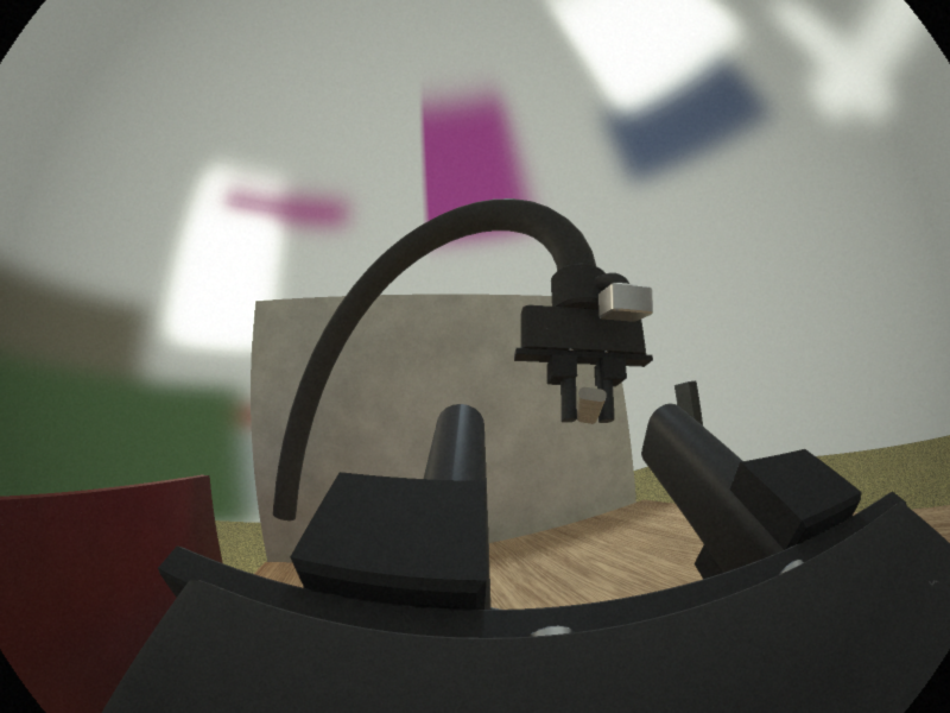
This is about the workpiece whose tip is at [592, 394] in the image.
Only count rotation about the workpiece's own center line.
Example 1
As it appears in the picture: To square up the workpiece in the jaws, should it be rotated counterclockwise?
Yes
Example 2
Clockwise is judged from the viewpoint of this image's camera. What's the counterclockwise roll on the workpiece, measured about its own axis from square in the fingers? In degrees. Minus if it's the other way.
-11
